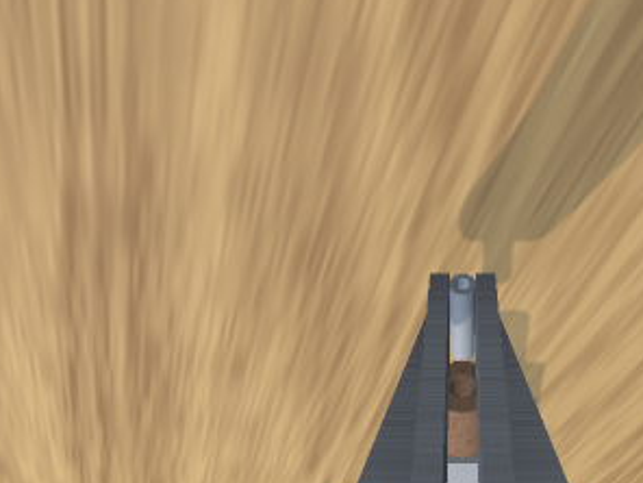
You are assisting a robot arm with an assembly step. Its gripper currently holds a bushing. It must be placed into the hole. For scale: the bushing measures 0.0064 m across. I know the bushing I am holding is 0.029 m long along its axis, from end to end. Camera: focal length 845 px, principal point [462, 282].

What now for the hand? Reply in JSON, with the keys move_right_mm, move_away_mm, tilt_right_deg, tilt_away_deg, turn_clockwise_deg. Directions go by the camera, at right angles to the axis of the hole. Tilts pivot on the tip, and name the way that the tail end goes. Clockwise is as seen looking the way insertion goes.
{"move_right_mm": -0.1, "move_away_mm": 0.1, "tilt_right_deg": 0, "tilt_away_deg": 0, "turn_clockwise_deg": 0}
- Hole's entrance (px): [462, 386]
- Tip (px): [462, 350]
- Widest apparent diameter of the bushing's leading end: 24 px
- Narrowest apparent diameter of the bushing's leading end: 21 px
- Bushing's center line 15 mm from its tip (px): [462, 318]
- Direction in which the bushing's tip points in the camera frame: [0.00, 0.60, 0.80]
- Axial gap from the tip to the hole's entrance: 19.1 mm
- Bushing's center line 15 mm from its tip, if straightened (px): [462, 318]
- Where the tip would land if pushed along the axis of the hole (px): [462, 386]
